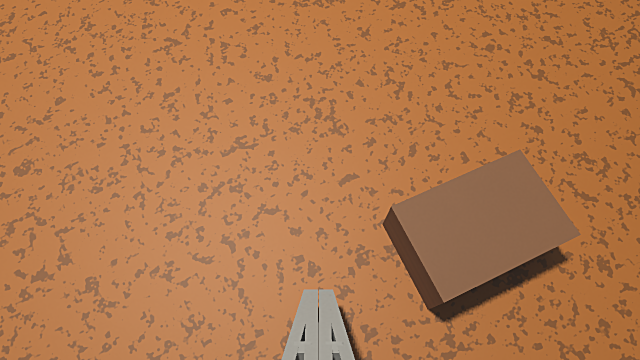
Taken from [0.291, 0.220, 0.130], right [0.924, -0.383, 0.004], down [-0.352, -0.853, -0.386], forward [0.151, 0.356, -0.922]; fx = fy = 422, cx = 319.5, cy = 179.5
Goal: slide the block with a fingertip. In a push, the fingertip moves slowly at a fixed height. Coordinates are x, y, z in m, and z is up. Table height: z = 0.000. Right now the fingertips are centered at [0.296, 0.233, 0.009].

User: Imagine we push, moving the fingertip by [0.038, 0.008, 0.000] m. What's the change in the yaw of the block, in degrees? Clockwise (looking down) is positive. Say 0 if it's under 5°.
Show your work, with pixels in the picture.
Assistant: The push goes from [318, 302] to [424, 226].
In the picture, it goes mostly right.
The center of mass is at [474, 229].
The push's line passes above the center of mass.
Pushing right, above the center of mass, turns it clockwise.
Answer: 12

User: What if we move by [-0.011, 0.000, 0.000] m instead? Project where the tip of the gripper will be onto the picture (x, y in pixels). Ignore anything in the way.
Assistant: [282, 317]
